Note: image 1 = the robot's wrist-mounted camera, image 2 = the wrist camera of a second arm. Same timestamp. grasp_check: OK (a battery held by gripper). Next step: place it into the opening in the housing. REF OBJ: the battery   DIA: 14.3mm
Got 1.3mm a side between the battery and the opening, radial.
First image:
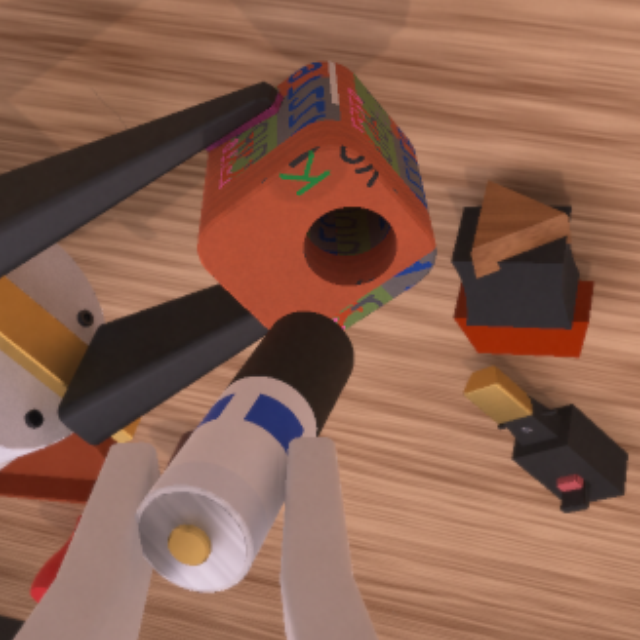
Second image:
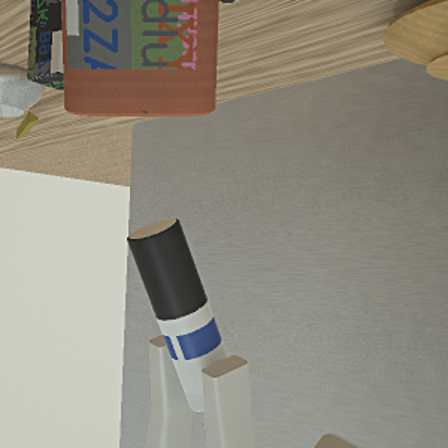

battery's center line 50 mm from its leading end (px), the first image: (191, 541)

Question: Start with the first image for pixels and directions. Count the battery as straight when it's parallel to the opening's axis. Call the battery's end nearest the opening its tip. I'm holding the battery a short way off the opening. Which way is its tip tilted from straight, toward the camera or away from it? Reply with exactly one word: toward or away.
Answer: away

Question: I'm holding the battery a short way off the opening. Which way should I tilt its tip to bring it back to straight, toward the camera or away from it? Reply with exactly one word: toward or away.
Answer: toward

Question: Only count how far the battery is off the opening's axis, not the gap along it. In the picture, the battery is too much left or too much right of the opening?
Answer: Too much left

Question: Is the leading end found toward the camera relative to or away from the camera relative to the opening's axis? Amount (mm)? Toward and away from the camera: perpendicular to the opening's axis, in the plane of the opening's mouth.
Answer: toward, 1.5 mm

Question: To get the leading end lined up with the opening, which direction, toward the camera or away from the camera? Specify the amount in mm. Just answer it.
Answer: away, 1.5 mm
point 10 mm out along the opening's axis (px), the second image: (129, 140)
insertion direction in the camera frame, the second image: [0.00, -0.94, -0.33]
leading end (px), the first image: (310, 352)
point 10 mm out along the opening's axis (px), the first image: (353, 278)
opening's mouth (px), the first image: (350, 247)
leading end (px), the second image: (152, 228)
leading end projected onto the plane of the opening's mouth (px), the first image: (305, 243)
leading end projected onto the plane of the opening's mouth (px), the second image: (153, 104)
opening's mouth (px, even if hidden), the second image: (129, 100)
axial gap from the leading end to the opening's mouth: 31.5 mm
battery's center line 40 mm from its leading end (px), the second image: (203, 366)

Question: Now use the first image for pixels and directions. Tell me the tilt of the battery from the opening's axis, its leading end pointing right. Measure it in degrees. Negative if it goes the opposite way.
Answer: 16

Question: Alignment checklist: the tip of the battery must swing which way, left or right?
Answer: left
